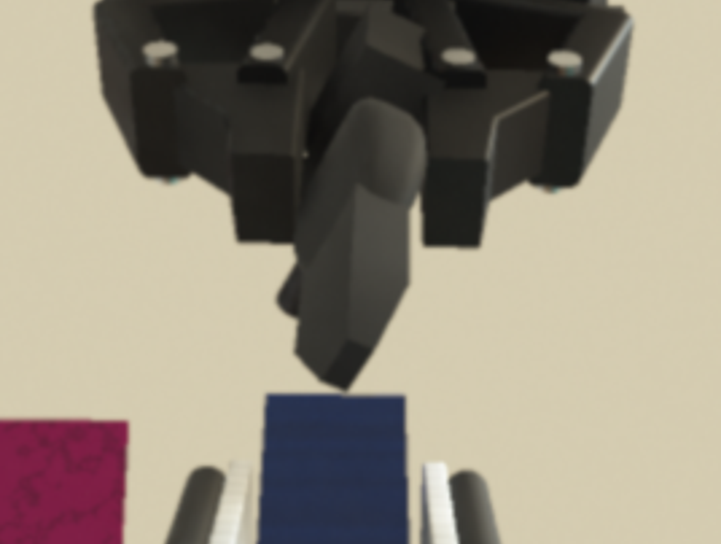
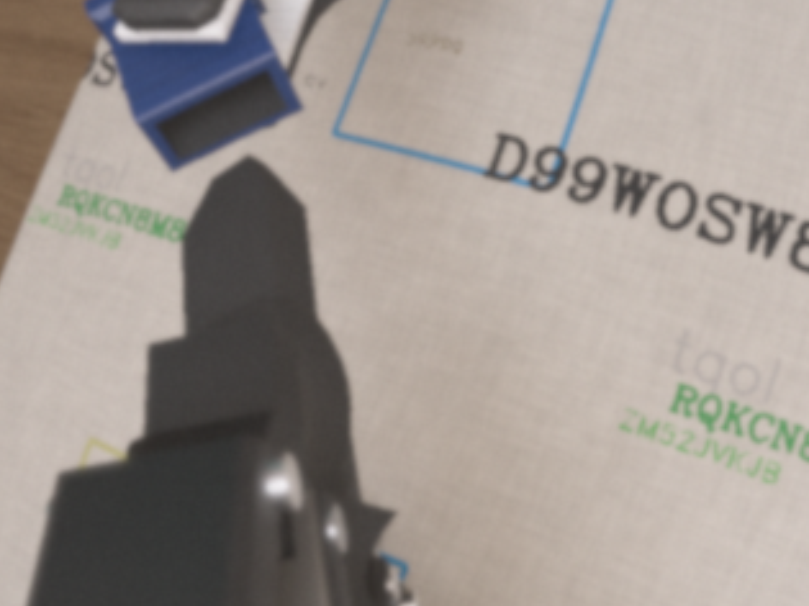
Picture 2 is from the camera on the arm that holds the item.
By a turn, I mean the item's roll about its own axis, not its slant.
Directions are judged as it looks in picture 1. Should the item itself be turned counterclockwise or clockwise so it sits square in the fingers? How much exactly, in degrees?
Counterclockwise, 26°
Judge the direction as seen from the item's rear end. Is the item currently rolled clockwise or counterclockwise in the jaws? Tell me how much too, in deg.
Counterclockwise, 26°
